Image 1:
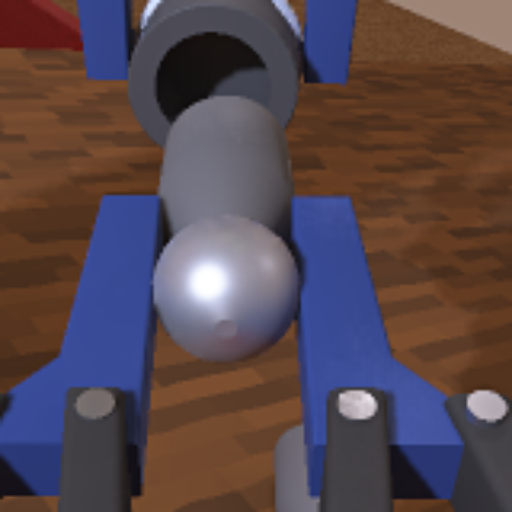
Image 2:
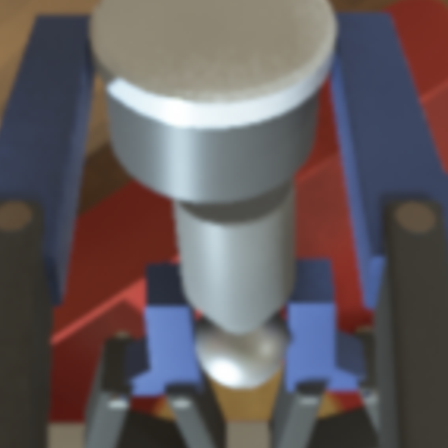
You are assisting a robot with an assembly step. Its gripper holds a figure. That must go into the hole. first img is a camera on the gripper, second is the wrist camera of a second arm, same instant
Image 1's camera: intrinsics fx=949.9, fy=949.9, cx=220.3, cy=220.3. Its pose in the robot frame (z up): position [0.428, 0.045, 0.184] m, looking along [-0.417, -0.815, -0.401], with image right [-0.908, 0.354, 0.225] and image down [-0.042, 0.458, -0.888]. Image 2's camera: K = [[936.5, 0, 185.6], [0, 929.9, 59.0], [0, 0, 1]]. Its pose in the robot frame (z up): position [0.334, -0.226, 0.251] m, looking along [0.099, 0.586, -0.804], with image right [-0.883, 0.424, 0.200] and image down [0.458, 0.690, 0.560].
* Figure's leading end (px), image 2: (233, 179)
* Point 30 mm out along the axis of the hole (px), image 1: (201, 151)
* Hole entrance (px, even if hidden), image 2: (212, 126)
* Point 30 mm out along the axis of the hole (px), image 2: (212, 237)
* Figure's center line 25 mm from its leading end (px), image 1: (226, 212)
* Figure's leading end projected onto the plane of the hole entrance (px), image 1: (231, 113)

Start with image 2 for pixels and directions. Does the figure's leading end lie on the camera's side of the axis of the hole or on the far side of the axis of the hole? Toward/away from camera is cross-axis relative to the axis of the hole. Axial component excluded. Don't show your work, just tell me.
Far side

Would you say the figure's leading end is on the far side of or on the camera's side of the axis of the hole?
Far side
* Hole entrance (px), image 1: (212, 88)
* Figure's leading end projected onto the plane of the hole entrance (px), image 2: (234, 104)

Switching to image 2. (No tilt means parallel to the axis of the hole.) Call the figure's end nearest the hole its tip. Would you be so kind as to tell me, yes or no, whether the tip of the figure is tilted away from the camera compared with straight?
Yes
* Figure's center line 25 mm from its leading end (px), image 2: (237, 265)
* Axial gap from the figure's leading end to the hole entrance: 19.2 mm

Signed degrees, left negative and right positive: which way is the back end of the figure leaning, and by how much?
+3°

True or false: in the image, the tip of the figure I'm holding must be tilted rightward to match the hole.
True

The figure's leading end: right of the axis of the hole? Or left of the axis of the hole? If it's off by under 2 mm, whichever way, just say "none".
Right

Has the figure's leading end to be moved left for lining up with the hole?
Yes
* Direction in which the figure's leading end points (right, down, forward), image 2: [-0.07, -0.79, -0.61]
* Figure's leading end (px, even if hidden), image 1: (226, 153)

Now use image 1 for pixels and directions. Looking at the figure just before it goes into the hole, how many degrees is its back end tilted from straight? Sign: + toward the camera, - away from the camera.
+3°

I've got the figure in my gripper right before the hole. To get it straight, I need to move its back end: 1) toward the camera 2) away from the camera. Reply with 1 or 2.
2
